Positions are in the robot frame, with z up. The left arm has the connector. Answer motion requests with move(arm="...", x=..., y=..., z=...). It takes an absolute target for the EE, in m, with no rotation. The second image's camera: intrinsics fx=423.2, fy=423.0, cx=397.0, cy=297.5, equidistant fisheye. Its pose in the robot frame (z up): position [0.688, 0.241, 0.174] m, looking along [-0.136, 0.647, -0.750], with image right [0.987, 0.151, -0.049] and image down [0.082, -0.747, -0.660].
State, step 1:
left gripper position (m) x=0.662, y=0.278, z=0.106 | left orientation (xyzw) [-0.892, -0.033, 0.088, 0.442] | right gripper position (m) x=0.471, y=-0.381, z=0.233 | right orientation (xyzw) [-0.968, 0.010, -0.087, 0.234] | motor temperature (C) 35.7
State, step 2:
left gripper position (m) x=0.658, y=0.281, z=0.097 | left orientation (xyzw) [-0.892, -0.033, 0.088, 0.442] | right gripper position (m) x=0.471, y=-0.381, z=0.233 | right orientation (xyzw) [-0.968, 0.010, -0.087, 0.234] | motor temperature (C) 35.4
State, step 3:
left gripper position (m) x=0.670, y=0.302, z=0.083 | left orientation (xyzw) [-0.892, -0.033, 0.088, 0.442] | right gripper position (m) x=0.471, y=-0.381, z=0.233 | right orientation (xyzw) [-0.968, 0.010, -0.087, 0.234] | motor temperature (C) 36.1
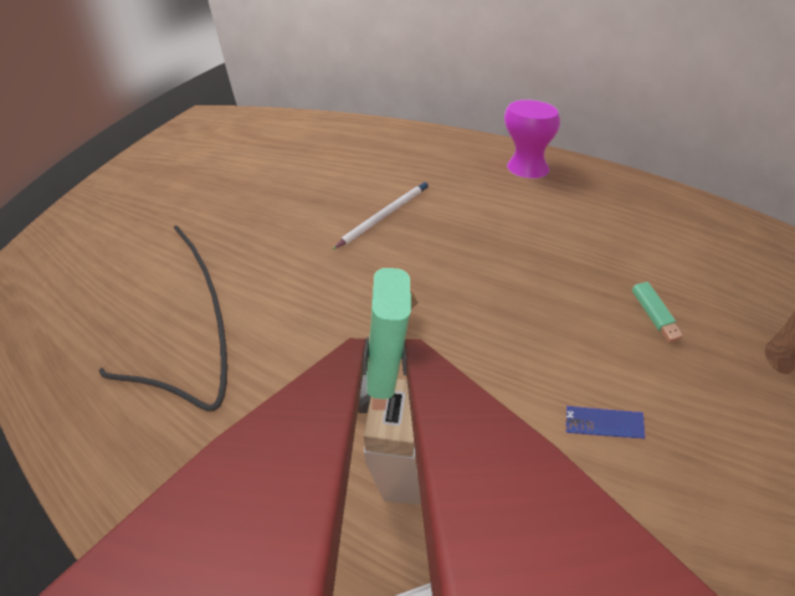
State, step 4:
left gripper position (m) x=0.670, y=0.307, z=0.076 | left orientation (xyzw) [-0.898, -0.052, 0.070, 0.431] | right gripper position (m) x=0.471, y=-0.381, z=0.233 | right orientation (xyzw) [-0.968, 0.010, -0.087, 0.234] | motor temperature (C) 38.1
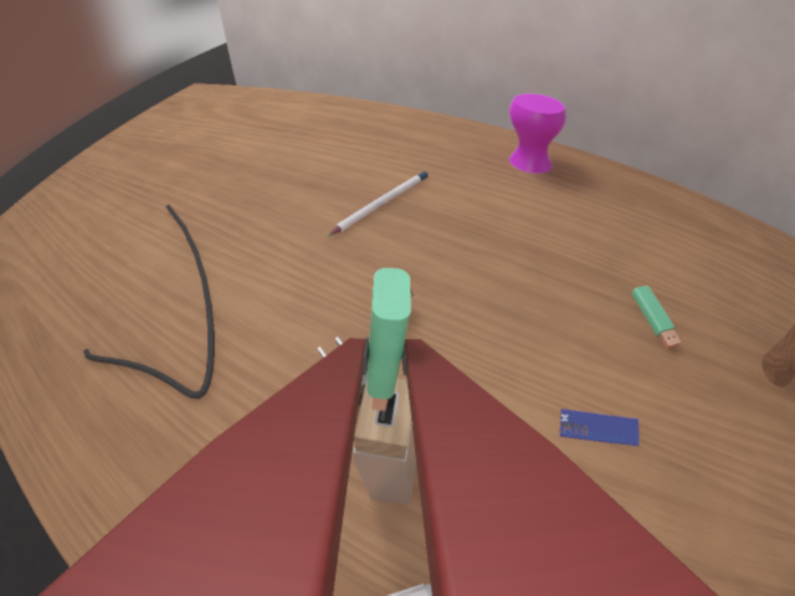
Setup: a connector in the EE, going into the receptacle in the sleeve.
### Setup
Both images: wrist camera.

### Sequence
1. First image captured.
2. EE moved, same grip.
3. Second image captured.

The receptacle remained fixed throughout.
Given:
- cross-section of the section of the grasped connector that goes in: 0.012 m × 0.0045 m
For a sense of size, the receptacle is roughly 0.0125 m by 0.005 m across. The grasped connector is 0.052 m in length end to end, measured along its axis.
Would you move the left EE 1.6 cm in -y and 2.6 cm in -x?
move(arm="left", x=0.644, y=0.291, z=0.076)
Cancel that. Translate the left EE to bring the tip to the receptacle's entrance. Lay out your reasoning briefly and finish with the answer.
Now at x=0.670, y=0.307, z=0.076
Move by x=0.002, y=0.000, z=-0.009
x: 0.670 + 0.002 = 0.672
y: 0.307 + 0.000 = 0.307
z: 0.076 - 0.009 = 0.067
Final answer: move(arm="left", x=0.672, y=0.307, z=0.067)
